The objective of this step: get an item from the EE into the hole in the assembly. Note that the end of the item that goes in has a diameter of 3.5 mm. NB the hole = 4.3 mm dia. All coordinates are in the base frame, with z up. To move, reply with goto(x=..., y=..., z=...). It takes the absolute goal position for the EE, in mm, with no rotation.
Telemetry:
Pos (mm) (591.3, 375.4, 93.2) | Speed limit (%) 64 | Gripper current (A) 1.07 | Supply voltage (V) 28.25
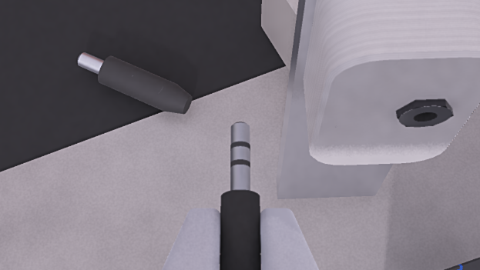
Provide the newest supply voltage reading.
28.25 V
